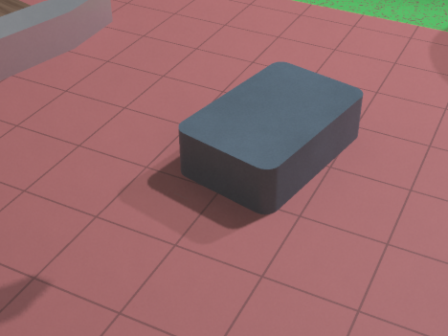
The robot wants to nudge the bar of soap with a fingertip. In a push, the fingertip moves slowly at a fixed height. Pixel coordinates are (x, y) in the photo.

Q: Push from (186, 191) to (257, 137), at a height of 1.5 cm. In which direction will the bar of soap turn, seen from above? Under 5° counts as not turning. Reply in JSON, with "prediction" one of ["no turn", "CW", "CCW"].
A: {"prediction": "no turn"}
